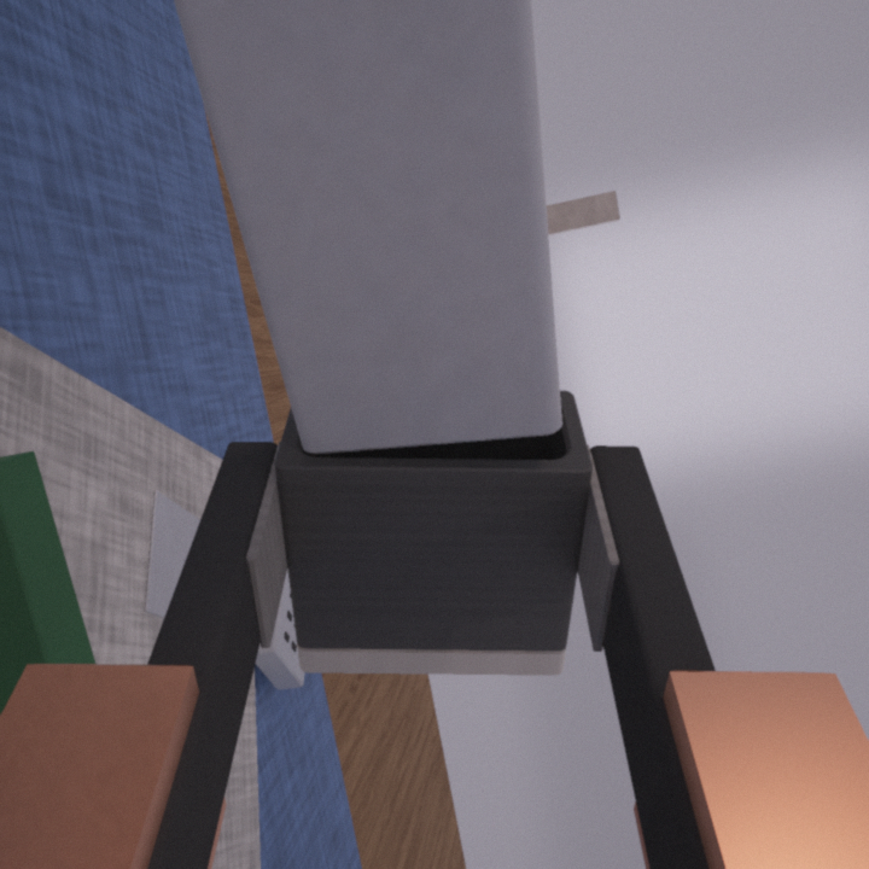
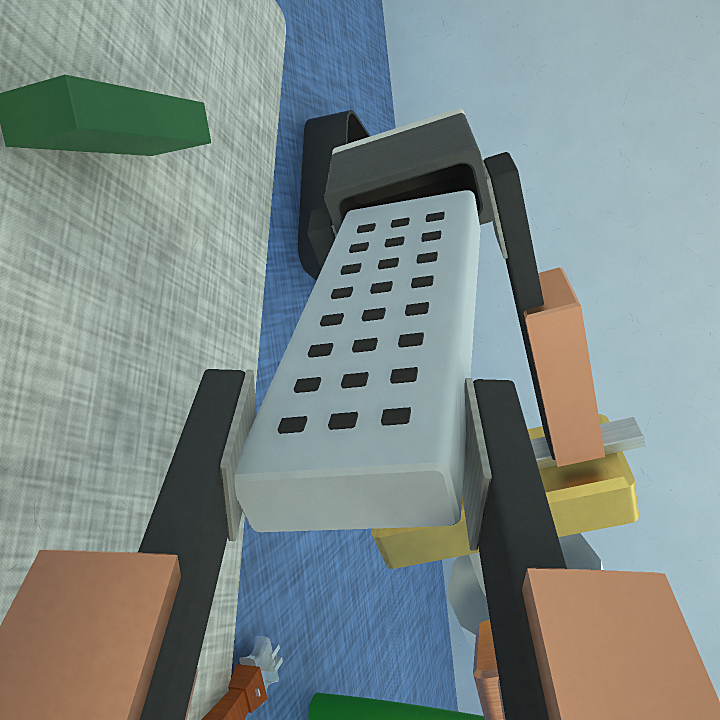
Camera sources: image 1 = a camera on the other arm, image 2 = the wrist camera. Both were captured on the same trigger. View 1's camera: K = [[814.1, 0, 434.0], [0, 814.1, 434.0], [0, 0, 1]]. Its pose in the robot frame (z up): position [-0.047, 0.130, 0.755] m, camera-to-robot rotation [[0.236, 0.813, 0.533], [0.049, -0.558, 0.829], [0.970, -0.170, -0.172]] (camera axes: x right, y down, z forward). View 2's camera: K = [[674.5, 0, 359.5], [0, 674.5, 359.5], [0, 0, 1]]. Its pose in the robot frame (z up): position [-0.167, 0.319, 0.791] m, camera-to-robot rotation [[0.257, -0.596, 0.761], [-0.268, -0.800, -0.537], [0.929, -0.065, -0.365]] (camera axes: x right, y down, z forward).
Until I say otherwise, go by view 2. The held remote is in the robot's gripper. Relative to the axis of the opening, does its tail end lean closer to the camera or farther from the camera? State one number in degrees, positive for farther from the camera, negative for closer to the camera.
+1
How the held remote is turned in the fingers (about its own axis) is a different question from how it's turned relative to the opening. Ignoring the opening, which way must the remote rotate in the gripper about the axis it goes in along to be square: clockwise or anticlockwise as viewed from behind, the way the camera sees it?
clockwise
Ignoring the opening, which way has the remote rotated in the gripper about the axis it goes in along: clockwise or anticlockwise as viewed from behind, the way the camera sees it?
anticlockwise
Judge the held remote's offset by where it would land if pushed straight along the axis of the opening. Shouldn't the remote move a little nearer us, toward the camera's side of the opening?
Yes
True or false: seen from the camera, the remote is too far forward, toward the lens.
False
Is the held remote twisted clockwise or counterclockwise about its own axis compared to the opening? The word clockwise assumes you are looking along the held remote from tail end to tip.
clockwise
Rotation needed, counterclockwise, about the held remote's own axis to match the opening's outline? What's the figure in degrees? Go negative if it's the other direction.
+4
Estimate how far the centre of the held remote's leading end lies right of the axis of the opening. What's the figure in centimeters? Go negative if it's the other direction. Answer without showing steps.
+0.04
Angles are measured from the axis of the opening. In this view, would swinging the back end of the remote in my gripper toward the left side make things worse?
Yes
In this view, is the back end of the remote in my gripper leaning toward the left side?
Yes
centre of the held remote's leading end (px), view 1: [433, 420]
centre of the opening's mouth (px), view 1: [434, 425]
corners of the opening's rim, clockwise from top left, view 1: [312, 396], [556, 398], [569, 457], [297, 454]
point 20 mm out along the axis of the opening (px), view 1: [435, 313]
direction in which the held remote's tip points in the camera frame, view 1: [0.15, 0.82, 0.55]
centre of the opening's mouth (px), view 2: [409, 208]
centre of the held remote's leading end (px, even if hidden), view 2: [412, 222]
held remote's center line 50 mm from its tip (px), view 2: [390, 308]
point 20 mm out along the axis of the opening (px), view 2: [412, 234]
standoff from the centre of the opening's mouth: 0.31 cm
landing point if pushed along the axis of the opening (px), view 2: [412, 218]
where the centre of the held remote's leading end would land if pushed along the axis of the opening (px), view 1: [433, 436]
